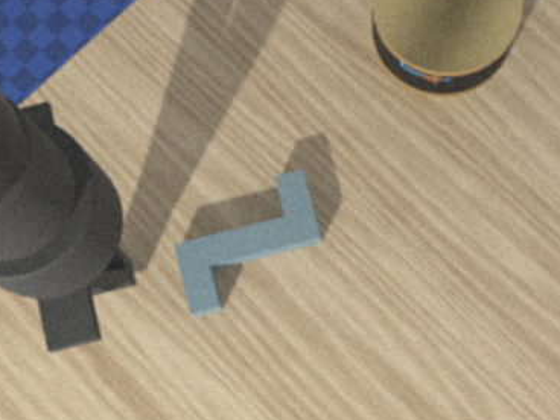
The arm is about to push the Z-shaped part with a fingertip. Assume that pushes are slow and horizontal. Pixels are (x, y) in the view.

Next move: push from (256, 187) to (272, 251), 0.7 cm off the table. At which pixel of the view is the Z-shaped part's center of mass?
(248, 243)

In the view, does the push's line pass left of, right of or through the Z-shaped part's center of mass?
Right of it

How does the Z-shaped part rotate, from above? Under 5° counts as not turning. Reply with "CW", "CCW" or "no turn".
CW
